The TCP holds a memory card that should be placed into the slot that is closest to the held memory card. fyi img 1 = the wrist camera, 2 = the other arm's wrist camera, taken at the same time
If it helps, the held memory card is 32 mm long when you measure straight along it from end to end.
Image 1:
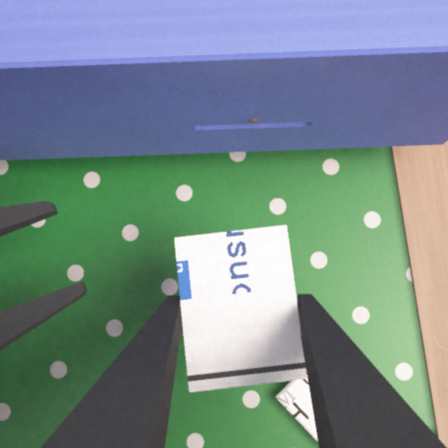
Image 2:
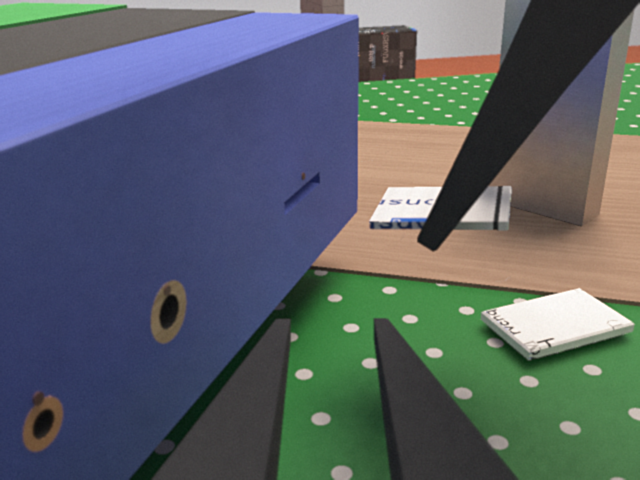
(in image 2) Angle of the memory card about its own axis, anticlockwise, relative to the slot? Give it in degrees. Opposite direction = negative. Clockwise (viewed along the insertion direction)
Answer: 0

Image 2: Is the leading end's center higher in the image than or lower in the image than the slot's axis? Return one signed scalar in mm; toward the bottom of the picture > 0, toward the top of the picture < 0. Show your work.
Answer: Leading end at (379, 207), slot at (303, 192)
Gap along the axis ≈ 23.3 mm
Pushed straight in, it lands at (294, 196)
Its miss has a component of 5.7 px toward the bottom of the picture
Scale that way ≈ 3.71 px/mm
Offset = 5.7 / 3.71 = 1.5 mm
Final answer: 1.5

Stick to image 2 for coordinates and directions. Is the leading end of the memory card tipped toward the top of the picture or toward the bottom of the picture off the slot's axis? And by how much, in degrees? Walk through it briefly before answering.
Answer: Leading end at (379, 207)
30 mm back along its center line: (501, 206)
If it were straight, that would be at (499, 221)
The difference has a component of 15.1 px toward the top of the picture
At about 4.17 px/mm, that's 15.1 / 4.17 = 3.6 mm
Its back end leans asin(3.6 / 30) = 7° that way, so its leading end points toward the bottom of the picture
Final answer: down, 7°

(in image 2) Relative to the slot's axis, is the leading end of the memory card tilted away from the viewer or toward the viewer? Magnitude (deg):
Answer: toward, 2°

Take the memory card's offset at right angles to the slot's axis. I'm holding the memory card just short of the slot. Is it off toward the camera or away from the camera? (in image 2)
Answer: It's off toward the camera.

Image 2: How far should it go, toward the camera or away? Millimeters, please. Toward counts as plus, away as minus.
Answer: -5.6 mm
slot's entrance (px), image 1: (253, 126)
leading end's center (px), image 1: (230, 232)
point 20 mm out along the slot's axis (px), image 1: (256, 216)
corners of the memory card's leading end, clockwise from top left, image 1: (174, 237), (286, 224), (285, 226), (175, 239)
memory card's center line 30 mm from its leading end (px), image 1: (247, 375)
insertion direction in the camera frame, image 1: [-0.03, -0.99, 0.13]
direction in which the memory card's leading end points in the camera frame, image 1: [-0.11, -0.97, 0.23]
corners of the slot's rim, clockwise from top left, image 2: (284, 202), (319, 171), (319, 183), (284, 215)
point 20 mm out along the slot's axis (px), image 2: (373, 200)
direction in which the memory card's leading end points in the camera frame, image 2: [-0.95, -0.01, 0.30]
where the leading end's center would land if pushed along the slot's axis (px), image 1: (227, 126)

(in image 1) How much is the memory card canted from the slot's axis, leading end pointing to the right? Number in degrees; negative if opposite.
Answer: -5

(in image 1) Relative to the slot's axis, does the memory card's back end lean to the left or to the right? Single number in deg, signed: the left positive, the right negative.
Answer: -5
